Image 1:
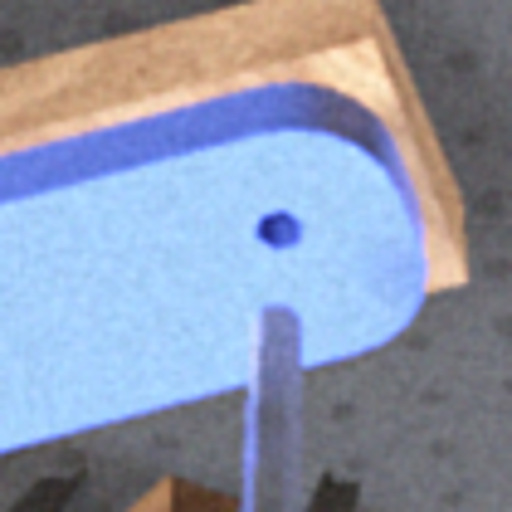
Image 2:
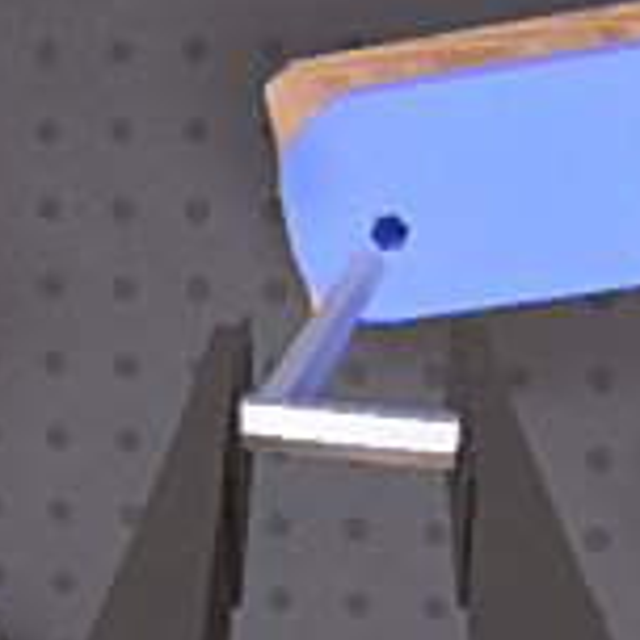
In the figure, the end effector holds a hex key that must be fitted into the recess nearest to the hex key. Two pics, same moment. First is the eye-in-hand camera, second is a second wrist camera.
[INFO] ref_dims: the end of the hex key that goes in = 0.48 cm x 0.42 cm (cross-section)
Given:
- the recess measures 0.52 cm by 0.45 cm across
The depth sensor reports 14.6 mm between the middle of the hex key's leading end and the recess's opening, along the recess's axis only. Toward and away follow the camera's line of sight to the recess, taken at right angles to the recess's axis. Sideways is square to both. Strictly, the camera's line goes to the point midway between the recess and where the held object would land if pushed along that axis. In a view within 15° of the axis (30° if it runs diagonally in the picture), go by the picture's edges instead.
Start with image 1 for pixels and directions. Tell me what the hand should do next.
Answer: Turn the hex key 13.3° anticlockwise, as seen from its rear end. Then guide it straight in.
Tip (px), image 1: (277, 320)
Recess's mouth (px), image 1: (279, 230)
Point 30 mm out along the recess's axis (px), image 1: (273, 425)
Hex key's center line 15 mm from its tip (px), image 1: (274, 423)
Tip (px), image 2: (367, 265)
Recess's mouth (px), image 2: (389, 232)
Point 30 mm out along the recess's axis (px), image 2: (342, 309)
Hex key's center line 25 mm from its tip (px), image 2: (322, 338)
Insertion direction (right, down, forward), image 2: [0.19, -0.27, 0.94]
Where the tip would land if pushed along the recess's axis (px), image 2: (389, 231)
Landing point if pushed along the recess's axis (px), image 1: (280, 231)
